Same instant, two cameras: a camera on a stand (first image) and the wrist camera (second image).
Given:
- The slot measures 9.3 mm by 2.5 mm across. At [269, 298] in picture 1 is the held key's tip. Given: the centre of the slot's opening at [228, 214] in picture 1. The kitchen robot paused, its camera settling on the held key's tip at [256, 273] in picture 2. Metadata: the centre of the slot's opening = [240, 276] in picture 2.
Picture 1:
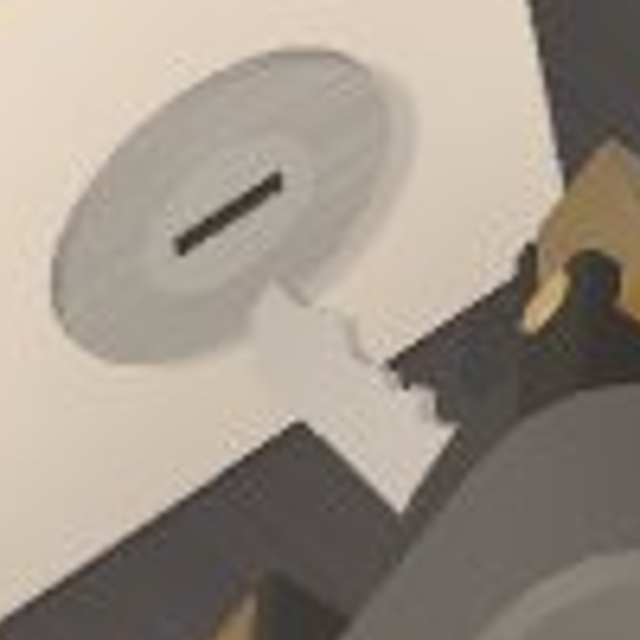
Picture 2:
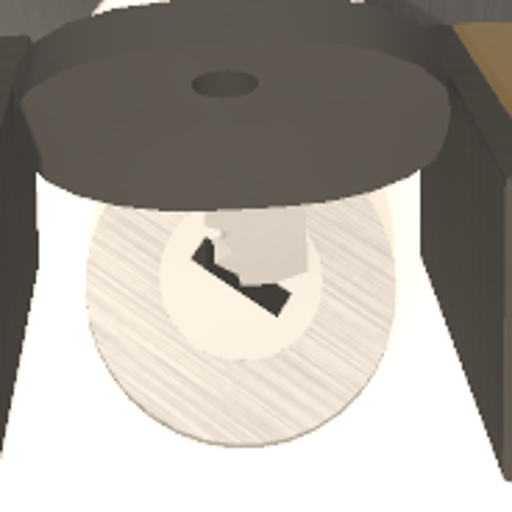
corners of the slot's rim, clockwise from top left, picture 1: [172, 239], [280, 169], [284, 188], [177, 259]
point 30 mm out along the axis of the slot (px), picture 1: [476, 487]
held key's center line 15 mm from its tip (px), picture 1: [399, 422]
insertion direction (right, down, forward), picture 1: [-0.64, -0.63, 0.44]
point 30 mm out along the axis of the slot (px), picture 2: [250, 139]
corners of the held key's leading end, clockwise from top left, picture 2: [240, 262], [271, 260], [272, 283], [241, 285]
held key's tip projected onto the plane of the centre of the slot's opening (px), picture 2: [253, 306]
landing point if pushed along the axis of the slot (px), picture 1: [198, 219]
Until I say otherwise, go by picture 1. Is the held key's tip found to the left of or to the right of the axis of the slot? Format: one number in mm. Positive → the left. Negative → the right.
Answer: 1.8
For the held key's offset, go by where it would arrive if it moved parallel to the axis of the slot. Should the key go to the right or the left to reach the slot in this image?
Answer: The right
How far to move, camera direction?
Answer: 2.2 mm away from the camera.
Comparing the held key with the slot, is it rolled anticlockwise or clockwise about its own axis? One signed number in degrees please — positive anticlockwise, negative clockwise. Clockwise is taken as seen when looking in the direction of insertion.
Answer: 35.4
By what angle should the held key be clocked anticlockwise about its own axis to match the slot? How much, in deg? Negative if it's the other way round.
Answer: -35.4
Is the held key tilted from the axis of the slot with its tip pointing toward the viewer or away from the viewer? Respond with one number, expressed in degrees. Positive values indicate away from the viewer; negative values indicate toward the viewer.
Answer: 3.2
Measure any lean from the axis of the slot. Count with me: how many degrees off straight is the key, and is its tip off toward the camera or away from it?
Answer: 3.2 degrees, away from the camera.
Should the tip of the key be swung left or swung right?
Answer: It should be swung right.
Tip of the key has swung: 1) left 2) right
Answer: 1
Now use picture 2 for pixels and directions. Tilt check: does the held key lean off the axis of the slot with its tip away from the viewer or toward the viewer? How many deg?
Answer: away, 2.3 deg
